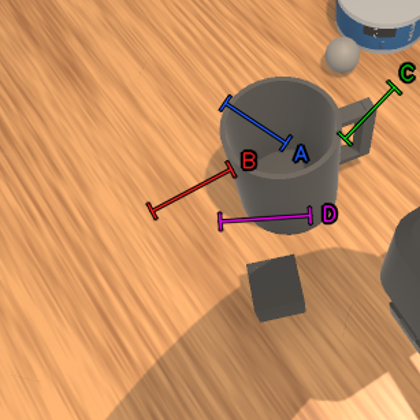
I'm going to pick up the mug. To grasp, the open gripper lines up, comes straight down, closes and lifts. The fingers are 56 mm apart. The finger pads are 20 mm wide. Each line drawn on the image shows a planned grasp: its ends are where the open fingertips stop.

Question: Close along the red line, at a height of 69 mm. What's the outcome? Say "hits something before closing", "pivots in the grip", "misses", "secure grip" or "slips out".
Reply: hits something before closing
